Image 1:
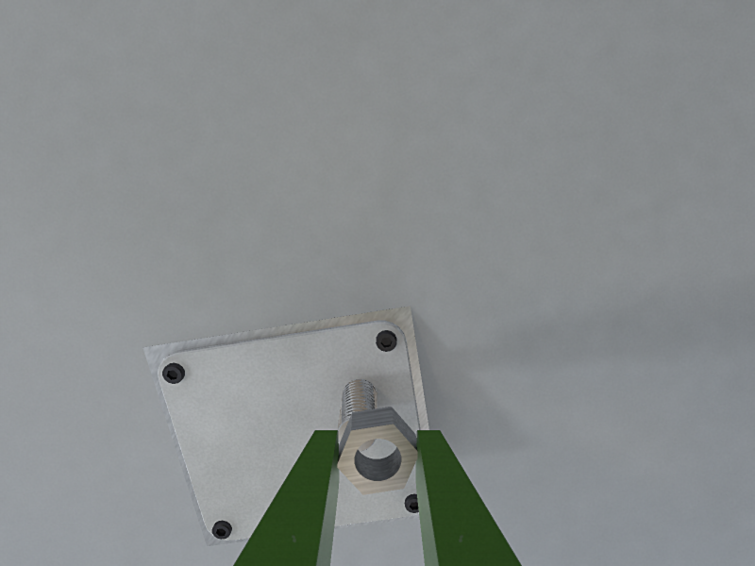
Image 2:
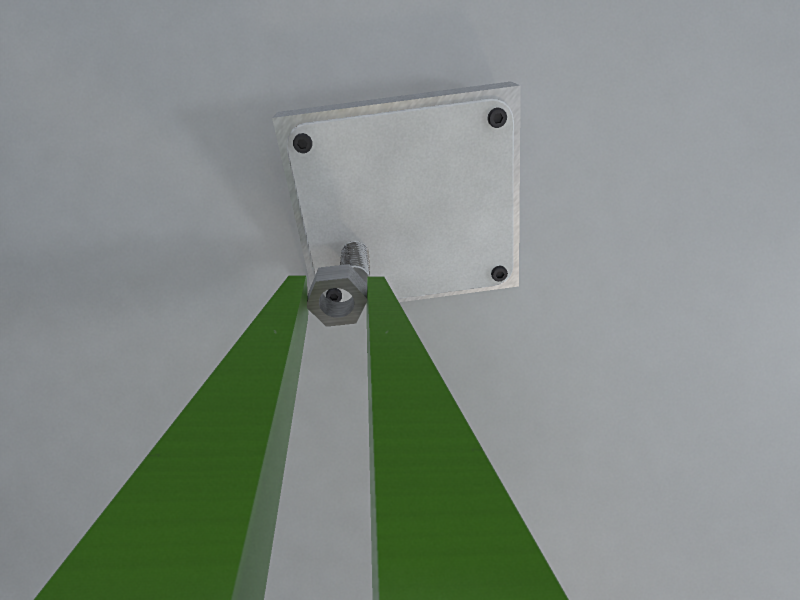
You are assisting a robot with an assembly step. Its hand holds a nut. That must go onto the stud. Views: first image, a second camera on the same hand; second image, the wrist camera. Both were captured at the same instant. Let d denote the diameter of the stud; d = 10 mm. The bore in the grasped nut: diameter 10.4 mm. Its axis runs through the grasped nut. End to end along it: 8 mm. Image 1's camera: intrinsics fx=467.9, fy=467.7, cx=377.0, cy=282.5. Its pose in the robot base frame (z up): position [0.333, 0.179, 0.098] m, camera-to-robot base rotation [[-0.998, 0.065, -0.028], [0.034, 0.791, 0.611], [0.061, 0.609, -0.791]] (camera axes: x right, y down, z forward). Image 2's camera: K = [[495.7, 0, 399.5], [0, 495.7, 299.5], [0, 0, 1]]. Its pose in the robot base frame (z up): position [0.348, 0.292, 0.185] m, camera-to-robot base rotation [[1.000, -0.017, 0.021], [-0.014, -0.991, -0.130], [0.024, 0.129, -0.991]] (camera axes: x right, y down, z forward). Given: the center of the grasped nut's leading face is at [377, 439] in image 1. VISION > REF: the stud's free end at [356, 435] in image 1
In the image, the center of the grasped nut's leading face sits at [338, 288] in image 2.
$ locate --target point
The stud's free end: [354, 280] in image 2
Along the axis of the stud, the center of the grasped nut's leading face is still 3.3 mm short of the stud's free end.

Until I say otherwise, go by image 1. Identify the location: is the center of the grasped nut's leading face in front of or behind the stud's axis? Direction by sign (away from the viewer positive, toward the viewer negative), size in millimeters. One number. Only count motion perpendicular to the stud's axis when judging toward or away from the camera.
-1.3

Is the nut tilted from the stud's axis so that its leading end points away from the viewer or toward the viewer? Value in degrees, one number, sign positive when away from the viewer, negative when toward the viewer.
4
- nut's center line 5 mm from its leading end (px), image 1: [377, 451]
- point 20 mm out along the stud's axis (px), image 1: [352, 492]
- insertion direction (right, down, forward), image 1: [0.00, -0.27, 0.96]
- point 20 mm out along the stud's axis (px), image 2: [354, 313]
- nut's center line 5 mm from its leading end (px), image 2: [337, 296]
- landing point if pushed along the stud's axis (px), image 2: [338, 283]
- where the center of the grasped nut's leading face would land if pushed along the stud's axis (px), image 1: [377, 431]

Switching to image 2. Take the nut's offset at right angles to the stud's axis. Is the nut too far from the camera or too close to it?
Too far from the camera, by 1.3 mm.

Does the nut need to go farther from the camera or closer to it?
Closer to the camera, by 1.3 mm.
